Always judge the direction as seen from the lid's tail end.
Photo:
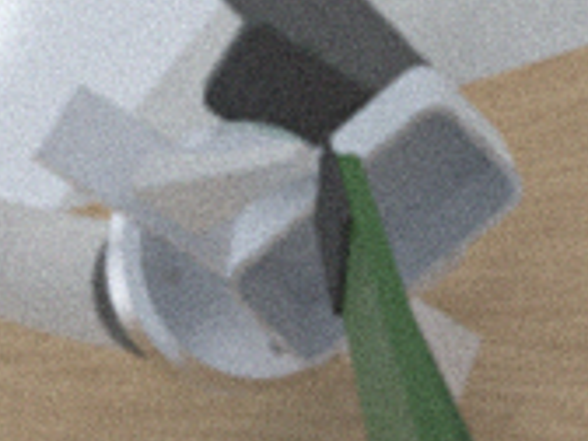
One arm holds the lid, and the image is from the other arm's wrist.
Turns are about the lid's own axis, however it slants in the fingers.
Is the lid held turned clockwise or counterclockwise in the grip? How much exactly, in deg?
counterclockwise, 13°
